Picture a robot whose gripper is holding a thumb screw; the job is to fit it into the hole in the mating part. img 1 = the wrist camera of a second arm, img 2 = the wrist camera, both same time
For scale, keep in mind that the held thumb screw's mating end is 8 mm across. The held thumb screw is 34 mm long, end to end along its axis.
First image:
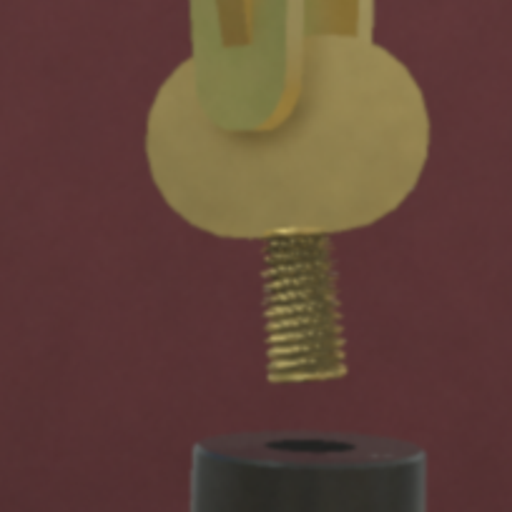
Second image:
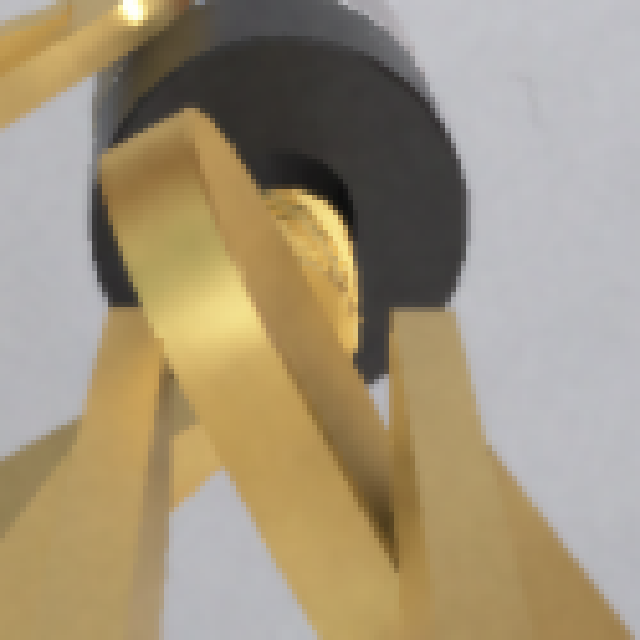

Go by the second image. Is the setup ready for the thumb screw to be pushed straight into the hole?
Not yet. Swing the thumb screw's back end 3° to the right and 5° further from the camera, pivoting on its leading end. Then guide it straight in.
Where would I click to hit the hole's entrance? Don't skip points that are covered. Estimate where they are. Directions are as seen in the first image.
[310, 445]
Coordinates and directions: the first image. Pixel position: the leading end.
[307, 377]
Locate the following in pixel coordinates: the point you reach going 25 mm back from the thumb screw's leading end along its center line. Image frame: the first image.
[288, 125]
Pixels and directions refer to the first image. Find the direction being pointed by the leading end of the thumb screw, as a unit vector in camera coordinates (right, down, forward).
[0.08, 0.99, -0.09]
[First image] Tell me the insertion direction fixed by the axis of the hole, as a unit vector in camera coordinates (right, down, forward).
[-0.03, 0.99, -0.11]
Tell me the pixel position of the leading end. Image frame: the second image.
[285, 256]
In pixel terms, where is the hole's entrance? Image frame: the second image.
[280, 225]
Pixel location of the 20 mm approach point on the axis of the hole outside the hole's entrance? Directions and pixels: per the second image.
[305, 355]
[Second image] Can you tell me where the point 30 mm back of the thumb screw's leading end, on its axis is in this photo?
[280, 430]
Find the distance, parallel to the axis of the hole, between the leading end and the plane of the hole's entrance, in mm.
6.6 mm
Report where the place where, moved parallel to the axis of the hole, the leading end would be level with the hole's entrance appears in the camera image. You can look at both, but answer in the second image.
[278, 217]
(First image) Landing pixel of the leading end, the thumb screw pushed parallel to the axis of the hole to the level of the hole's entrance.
[305, 445]
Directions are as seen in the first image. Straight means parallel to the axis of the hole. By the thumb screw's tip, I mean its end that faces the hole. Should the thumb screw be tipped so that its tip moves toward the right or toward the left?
Its tip should move toward the left.
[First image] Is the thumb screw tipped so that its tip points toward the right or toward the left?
Its tip points toward the right.
